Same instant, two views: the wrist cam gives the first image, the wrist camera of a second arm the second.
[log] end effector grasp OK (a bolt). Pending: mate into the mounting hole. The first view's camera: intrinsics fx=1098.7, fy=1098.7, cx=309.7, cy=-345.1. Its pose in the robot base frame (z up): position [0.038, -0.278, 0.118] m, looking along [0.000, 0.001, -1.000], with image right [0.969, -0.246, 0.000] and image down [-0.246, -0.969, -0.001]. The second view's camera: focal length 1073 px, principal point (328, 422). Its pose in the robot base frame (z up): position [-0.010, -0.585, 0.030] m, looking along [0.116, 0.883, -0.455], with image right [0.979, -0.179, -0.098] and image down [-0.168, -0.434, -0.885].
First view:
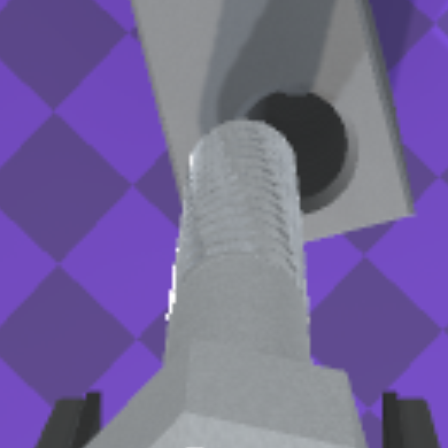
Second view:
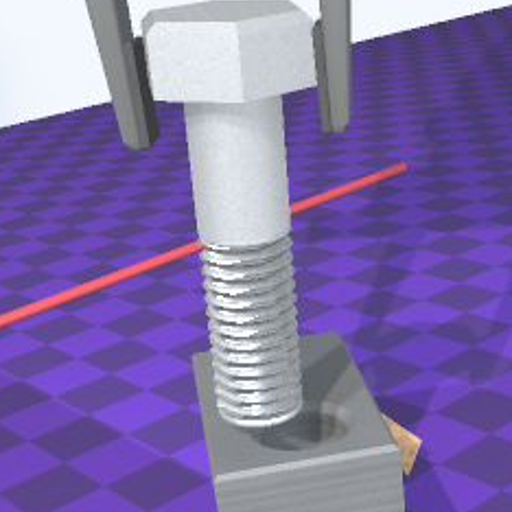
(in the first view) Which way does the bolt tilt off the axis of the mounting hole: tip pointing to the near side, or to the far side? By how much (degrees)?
1 degree to the near side
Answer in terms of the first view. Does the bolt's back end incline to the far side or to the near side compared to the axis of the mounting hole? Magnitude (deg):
1 degree to the far side
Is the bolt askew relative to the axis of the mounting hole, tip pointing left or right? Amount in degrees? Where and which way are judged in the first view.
3 degrees left
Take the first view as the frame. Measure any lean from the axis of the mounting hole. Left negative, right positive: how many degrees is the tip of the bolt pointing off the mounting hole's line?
-3°
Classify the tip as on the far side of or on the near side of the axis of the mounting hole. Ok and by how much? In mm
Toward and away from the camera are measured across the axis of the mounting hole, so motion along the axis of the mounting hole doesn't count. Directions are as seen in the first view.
2.2 mm to the far side
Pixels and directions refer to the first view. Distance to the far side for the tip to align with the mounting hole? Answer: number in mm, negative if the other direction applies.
-2.2
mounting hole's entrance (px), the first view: (292, 149)
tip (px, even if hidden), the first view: (242, 171)
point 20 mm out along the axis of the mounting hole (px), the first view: (290, 203)
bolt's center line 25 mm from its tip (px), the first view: (240, 250)
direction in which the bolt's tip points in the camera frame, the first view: [-0.05, -0.02, 1.00]
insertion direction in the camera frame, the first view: [0.00, 0.00, 1.00]
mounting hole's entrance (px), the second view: (302, 424)
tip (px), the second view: (260, 408)
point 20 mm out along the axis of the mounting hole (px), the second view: (292, 345)
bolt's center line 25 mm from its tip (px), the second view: (251, 306)
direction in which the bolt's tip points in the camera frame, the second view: [0.05, 0.87, 0.48]
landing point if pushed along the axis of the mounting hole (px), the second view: (263, 429)
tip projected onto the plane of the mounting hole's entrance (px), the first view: (244, 156)
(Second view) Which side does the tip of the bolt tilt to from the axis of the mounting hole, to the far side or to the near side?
far side
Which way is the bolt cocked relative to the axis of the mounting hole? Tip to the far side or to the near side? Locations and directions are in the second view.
far side
